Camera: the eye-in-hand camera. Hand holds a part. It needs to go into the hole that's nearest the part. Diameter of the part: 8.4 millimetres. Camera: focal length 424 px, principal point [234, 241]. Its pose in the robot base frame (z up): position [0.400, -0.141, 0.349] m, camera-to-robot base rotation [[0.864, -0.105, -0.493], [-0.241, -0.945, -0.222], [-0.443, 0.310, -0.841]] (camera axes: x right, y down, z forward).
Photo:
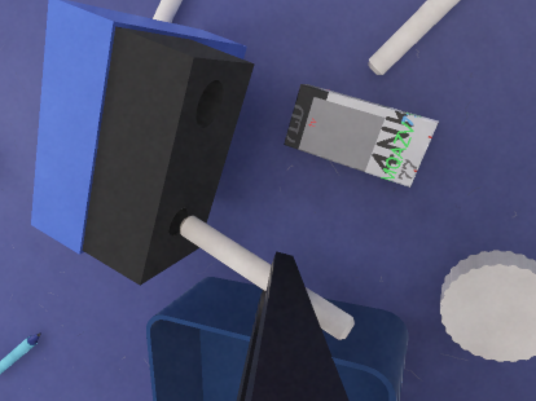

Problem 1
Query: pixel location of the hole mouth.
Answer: [178, 222]
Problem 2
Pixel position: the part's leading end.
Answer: [185, 223]
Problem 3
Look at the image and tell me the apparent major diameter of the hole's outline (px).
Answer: 30 px
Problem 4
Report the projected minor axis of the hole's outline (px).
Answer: 12 px
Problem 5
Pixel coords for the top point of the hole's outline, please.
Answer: [185, 209]
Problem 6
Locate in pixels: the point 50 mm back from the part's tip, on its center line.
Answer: [302, 300]
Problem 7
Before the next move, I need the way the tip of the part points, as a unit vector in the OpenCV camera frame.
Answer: [-0.80, -0.51, 0.32]
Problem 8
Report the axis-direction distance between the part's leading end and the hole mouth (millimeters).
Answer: 1.8 mm
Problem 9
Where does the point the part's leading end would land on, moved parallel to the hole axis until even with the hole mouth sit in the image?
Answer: [180, 221]
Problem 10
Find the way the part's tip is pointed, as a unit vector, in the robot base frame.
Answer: [-0.79, 0.60, -0.08]
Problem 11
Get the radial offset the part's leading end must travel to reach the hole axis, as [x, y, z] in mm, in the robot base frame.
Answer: [0.0, 0.1, 1.4]
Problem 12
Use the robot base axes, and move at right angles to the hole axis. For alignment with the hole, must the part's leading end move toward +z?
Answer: Yes
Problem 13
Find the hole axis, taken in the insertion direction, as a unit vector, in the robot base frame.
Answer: [-0.83, 0.56, 0.00]
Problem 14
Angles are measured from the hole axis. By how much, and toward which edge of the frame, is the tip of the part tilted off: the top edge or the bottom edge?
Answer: 5° toward the top edge
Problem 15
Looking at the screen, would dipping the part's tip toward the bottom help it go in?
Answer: Yes
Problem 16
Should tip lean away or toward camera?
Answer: toward
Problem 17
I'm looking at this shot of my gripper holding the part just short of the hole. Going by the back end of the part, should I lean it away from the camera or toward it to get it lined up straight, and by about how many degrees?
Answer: Away from the camera, 2°
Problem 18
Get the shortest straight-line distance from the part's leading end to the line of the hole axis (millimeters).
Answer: 1.4 mm
